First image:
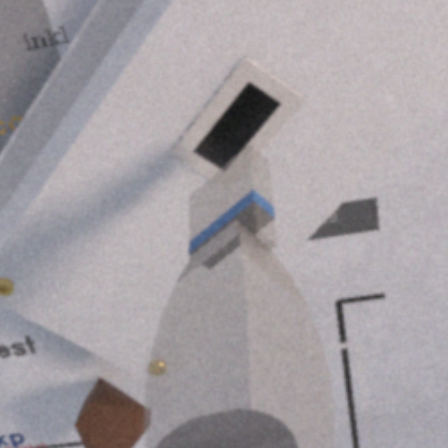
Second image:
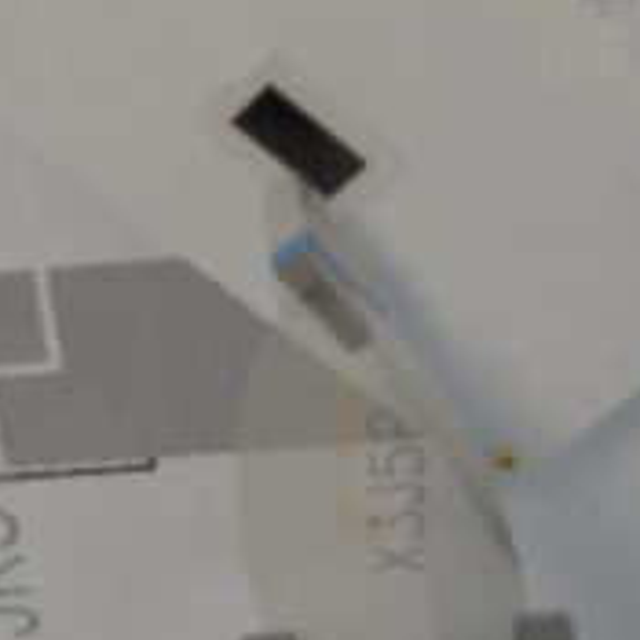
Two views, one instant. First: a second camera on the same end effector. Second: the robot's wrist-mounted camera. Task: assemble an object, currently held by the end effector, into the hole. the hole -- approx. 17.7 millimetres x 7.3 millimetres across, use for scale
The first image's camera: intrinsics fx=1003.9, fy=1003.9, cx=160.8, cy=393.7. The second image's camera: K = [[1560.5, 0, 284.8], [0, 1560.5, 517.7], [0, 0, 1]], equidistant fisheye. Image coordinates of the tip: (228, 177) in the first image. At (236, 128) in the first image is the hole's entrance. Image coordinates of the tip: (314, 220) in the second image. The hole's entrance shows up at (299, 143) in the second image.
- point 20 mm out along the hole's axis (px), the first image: (237, 183)
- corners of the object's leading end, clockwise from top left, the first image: (191, 194), (248, 144), (267, 161), (209, 209)
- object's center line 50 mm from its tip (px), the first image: (236, 368)
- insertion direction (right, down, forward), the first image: [0.04, -0.69, 0.72]
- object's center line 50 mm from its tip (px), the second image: (370, 490)
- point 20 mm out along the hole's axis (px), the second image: (309, 224)
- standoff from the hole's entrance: 16 mm
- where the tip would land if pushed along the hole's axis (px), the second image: (306, 154)
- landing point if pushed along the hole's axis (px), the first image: (228, 132)
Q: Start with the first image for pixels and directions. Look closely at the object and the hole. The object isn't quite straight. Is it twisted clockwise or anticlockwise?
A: clockwise
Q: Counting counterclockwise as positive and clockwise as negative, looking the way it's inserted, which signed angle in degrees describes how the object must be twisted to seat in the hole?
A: 9°
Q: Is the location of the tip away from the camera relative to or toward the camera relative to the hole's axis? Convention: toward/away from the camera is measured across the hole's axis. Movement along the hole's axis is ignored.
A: away
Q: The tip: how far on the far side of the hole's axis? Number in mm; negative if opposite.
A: +1
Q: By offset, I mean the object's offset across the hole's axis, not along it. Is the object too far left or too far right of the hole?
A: left
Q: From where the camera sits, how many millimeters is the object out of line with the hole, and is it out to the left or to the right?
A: 2 mm, to the left
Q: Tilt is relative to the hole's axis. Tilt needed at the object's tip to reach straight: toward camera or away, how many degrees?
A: Away, 3°
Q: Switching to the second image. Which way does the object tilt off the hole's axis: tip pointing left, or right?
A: left
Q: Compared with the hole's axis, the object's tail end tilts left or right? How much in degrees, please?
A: right, 3°
